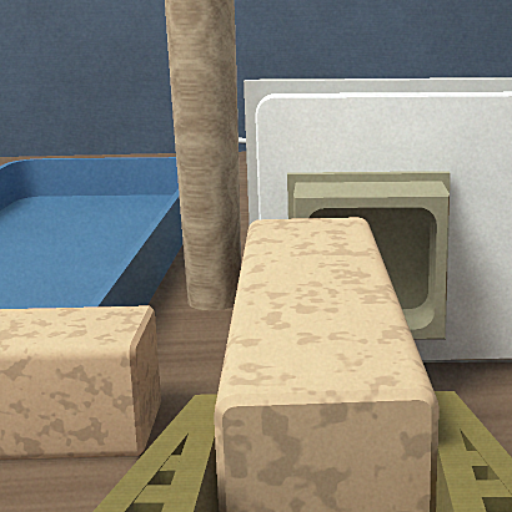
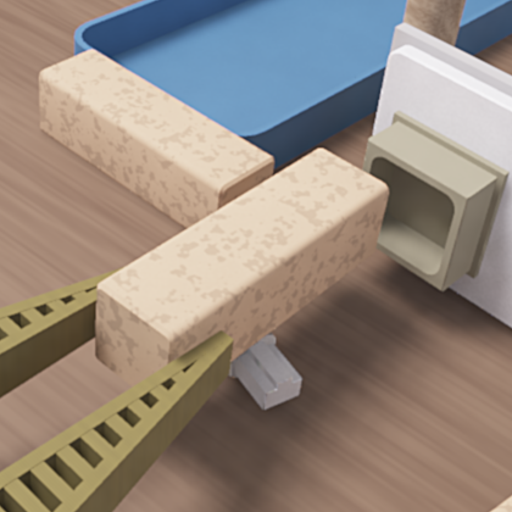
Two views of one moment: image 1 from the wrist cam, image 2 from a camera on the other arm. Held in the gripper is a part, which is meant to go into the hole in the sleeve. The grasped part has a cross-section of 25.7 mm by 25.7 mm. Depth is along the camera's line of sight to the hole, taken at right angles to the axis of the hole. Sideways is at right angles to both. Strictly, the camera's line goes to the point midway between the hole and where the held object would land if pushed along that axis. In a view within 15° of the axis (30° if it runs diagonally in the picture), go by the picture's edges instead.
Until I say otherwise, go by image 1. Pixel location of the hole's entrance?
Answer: (371, 269)
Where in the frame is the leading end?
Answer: (309, 275)
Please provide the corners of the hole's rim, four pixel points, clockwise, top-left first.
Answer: (305, 208), (437, 206), (434, 329), (308, 330)
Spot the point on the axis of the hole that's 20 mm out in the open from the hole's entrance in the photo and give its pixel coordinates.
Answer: (376, 300)
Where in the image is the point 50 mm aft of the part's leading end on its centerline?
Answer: (317, 368)
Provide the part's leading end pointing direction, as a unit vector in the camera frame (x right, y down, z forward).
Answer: [-0.07, -0.25, 0.97]
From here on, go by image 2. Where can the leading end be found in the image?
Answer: (347, 200)
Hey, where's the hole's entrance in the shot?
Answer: (405, 215)
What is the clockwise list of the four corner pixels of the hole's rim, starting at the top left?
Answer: (373, 151), (457, 200), (436, 280), (357, 229)
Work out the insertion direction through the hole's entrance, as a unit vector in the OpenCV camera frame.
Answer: [0.69, -0.39, 0.61]
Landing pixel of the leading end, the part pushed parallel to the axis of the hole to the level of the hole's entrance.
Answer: (369, 186)
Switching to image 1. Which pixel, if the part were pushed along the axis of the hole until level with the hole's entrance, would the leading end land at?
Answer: (310, 261)
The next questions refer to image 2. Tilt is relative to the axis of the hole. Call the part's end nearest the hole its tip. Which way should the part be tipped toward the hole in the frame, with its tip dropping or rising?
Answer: dropping
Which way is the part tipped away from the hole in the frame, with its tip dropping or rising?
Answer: rising
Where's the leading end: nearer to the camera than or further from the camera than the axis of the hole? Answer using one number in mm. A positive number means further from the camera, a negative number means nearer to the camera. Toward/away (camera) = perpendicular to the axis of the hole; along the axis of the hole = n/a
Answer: 5.8
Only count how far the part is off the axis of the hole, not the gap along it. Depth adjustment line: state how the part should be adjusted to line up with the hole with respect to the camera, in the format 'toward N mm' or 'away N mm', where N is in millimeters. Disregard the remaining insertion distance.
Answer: toward 5.8 mm
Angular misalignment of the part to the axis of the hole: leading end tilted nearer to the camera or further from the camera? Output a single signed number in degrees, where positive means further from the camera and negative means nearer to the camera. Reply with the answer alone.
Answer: 3
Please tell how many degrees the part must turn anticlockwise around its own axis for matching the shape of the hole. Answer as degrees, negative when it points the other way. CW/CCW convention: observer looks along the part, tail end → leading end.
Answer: 0
